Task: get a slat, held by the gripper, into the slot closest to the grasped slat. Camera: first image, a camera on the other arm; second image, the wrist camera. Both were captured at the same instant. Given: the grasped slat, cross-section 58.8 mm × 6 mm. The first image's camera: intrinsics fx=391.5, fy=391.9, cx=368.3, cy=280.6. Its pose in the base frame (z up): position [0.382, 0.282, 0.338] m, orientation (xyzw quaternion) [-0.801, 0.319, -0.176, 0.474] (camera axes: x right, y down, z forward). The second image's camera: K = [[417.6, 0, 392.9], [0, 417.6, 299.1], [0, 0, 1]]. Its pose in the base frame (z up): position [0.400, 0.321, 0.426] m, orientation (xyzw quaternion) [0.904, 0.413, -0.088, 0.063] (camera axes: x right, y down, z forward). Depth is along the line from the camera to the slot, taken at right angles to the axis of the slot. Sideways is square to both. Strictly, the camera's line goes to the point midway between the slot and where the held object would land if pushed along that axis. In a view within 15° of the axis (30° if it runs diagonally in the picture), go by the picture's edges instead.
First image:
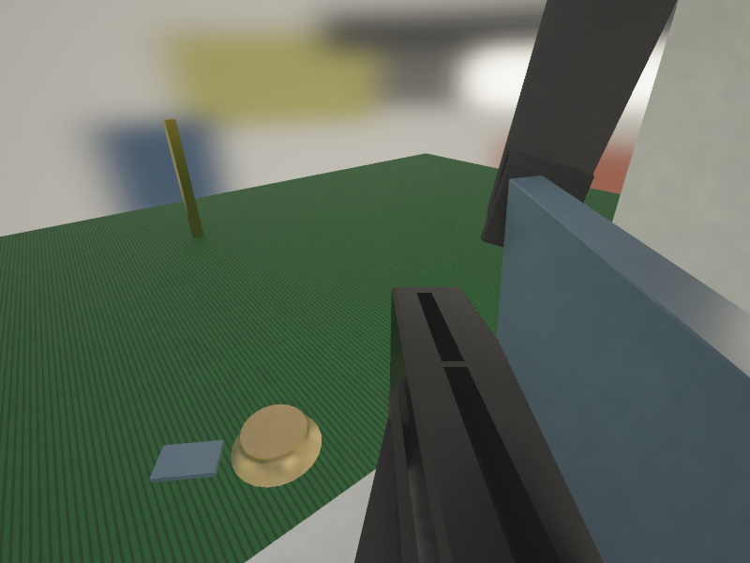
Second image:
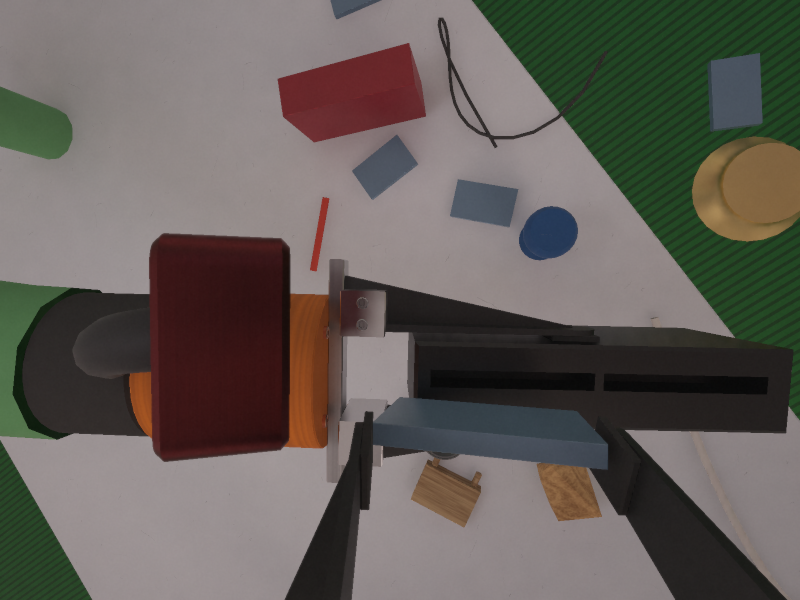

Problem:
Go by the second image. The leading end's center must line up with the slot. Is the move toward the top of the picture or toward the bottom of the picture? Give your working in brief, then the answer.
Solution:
Leading end at x=483, y=412, slot at x=512, y=380
Gap along the axis ≈ 8.4 mm
Pushed straight in, it lands at x=478, y=404
Its miss has a component of 24.2 px toward the bottom of the picture
Scale that way ≈ 2.73 px/mm
Offset = 24.2 / 2.73 = 8.9 mm
So: up

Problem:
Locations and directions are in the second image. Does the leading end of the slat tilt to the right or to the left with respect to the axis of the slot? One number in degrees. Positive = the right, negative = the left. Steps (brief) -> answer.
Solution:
Leading end at x=483, y=412
30 mm back along its center line: x=483, y=437
If it were straight, that would be at x=508, y=450
The difference has a component of 24.5 px to the left
At about 3.71 px/mm, that's 24.5 / 3.71 = 6.6 mm
Its back end leans asin(6.6 / 30) = 13° that way, so its leading end points to the right
So: +13

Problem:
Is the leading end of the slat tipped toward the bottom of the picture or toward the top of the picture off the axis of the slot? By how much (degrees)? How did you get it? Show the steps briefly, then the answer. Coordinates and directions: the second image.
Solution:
Leading end at x=483, y=412
30 mm back along its center line: x=483, y=437
If it were straight, that would be at x=508, y=450
The difference has a component of 11.2 px toward the top of the picture
At about 3.61 px/mm, that's 11.2 / 3.61 = 3.1 mm
Its back end leans asin(3.1 / 30) = 6° that way, so its leading end points toward the bottom of the picture
So: 6° down
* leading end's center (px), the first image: x=568, y=447
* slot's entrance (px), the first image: x=486, y=441
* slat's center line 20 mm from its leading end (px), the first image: x=590, y=353
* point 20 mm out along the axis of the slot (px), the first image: x=496, y=350
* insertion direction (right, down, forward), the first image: [0.00, 0.96, 0.29]
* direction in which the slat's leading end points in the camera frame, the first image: [0.10, 0.86, 0.50]
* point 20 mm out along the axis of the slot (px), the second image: x=531, y=397
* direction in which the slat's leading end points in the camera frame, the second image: [0.22, 0.04, 0.98]
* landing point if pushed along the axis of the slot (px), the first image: x=560, y=489
